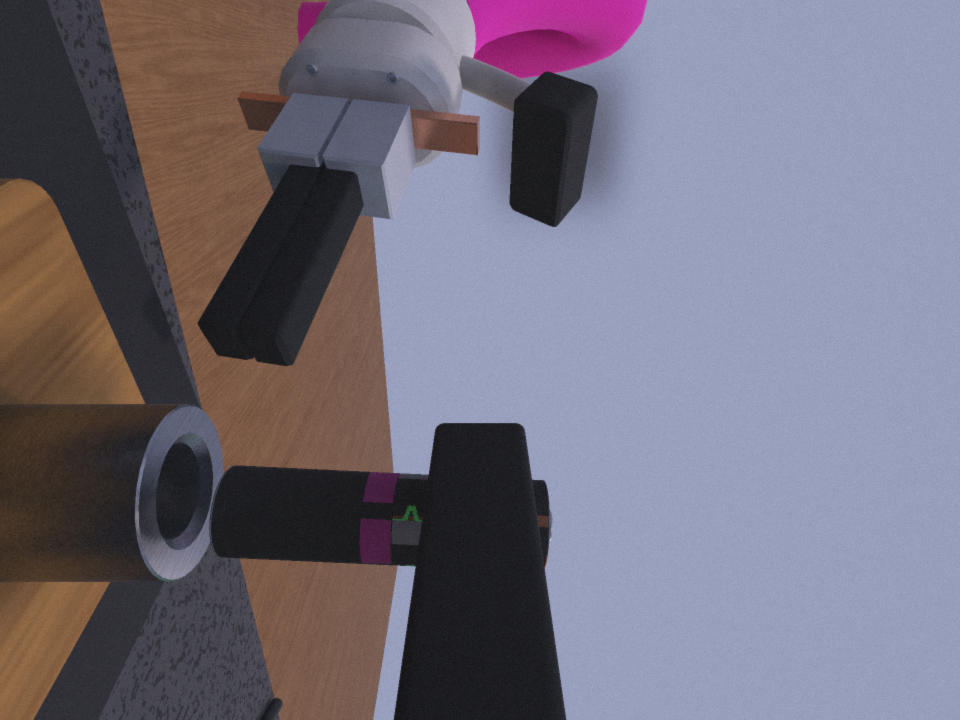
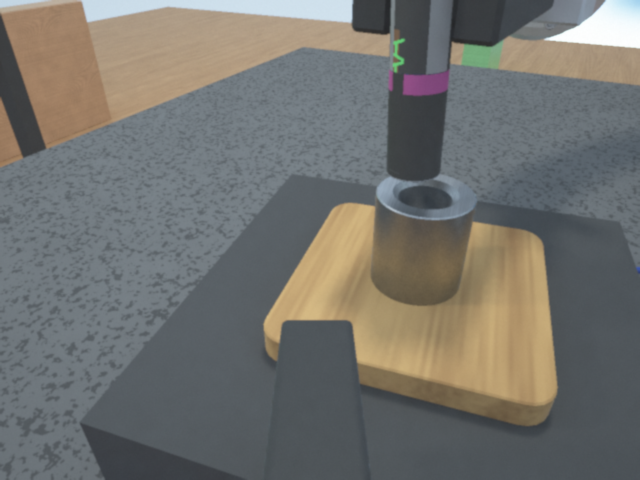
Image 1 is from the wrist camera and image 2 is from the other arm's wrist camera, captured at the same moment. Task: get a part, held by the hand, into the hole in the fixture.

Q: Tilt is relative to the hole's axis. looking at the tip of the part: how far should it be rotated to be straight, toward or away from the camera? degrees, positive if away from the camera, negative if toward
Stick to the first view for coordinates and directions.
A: +2°
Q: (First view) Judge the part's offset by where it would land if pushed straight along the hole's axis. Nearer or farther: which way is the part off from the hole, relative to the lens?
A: Farther
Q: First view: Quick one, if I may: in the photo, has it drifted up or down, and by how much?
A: Down, 4.0 mm
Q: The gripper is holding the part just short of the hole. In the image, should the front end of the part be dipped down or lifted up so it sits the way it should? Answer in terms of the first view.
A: down
